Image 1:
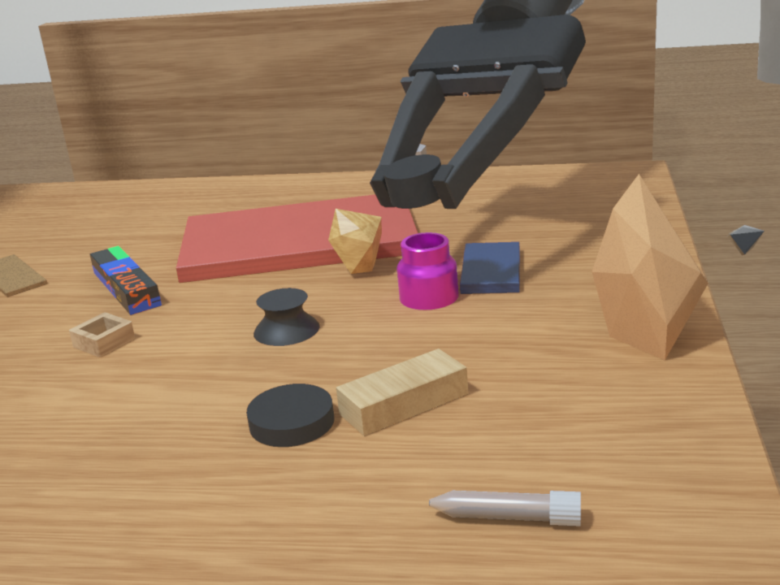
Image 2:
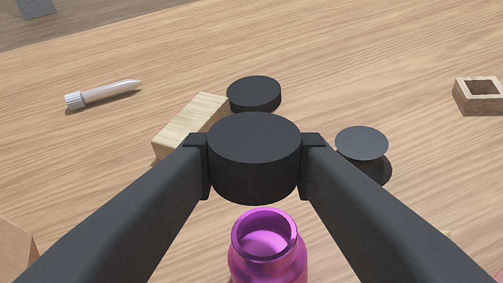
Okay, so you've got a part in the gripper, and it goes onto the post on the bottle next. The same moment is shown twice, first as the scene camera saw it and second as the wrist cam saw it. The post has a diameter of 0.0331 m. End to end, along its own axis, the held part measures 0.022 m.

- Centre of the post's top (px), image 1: [424, 241]
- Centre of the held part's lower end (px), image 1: [419, 196]
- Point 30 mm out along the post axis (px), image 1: [421, 200]
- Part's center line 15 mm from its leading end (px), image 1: [414, 175]
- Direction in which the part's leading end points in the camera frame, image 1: [0.24, 0.85, 0.46]
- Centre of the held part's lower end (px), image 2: [254, 176]
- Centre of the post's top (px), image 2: [263, 232]
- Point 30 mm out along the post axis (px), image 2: [258, 191]
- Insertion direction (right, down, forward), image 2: [0.11, 0.74, 0.66]
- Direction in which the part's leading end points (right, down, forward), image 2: [0.01, 0.82, 0.57]
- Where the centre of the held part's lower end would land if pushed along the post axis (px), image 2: [261, 223]
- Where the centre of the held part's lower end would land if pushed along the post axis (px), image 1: [422, 244]
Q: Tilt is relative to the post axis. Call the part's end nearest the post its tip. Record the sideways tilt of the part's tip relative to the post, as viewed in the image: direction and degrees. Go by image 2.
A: Left, 6°
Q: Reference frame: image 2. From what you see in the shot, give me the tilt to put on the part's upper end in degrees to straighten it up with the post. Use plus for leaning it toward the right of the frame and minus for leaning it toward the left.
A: -6°
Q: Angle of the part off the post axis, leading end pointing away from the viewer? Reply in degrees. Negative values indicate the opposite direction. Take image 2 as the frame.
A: -7
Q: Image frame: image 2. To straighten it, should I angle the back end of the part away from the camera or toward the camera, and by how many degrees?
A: Toward the camera, 7 degrees
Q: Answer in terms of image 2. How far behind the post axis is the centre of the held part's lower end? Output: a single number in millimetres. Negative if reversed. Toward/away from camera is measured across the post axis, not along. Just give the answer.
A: 5
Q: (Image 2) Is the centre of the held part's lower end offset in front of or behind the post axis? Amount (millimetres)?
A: 5 mm behind
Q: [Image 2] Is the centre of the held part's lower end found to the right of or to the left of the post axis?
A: Left
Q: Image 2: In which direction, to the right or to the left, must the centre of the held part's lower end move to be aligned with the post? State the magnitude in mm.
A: 1 mm right
